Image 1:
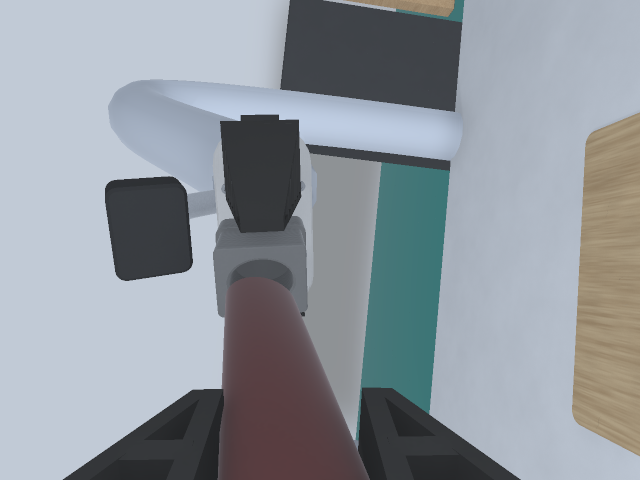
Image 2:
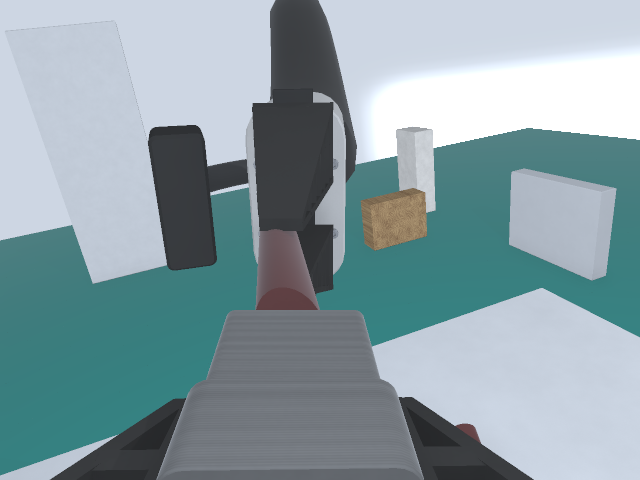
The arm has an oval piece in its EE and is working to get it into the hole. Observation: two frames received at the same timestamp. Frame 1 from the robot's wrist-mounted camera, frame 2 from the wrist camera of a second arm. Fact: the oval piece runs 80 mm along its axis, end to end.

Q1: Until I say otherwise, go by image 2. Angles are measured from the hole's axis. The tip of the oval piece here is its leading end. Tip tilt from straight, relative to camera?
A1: 5° toward the camera.
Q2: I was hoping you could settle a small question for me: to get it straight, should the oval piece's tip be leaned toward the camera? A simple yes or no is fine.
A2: No
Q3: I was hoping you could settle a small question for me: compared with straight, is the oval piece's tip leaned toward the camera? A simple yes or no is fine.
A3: Yes
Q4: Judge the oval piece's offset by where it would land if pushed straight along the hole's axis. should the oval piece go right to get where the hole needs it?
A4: yes
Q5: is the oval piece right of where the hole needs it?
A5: no
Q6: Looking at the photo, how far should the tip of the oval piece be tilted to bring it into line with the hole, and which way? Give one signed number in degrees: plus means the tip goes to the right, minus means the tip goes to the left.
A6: -4°
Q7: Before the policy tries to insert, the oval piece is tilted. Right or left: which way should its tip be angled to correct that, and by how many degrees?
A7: Left, 4 degrees
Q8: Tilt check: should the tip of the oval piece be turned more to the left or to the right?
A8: left
